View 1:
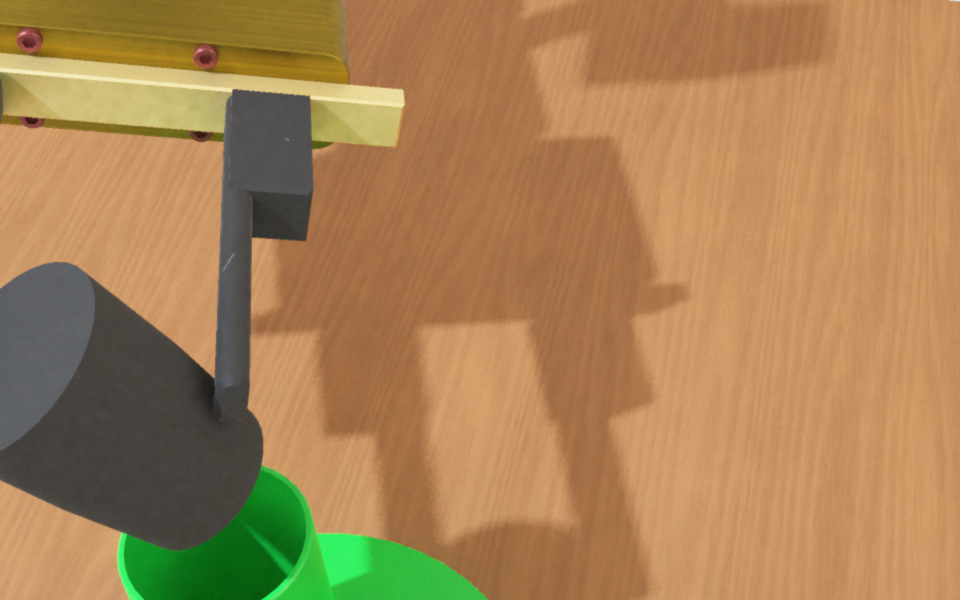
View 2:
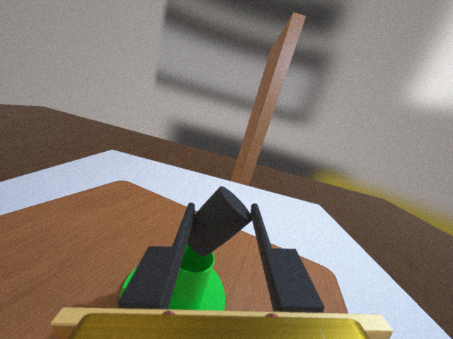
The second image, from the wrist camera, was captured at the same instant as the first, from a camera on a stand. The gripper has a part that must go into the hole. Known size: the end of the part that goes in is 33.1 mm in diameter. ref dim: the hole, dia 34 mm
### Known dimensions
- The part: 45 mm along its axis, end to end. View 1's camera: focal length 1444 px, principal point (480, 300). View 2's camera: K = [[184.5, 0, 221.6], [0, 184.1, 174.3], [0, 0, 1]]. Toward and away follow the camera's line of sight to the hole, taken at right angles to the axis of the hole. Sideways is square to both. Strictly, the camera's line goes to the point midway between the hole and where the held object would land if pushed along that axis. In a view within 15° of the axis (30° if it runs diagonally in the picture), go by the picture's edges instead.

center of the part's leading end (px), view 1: (200, 475)
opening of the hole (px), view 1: (215, 538)
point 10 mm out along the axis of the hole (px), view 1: (204, 506)
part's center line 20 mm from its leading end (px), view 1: (121, 426)
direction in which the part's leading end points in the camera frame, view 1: [0.53, 0.49, 0.69]
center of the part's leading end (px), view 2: (196, 240)
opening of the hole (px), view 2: (193, 255)
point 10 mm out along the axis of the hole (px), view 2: (196, 245)
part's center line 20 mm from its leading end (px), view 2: (214, 223)
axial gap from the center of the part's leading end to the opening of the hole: 1.68 cm
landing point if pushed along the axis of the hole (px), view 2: (192, 256)
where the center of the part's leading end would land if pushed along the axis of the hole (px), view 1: (219, 529)

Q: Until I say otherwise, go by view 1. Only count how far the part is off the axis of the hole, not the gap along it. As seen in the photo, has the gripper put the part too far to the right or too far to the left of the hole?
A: It has put it too far to the right.

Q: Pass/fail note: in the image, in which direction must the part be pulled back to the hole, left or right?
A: Left

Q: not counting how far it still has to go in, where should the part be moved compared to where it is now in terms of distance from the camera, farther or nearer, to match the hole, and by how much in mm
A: nearer, 1.5 mm

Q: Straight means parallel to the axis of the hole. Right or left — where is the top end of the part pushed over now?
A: It is pushed over to the left.

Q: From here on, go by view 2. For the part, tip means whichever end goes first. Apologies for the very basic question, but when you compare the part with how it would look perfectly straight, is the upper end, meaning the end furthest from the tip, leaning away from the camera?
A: Yes

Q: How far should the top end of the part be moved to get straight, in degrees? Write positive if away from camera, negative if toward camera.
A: -6°

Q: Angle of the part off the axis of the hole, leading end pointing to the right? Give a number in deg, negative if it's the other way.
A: -29

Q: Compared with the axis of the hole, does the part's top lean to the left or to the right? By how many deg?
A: right, 29 degrees
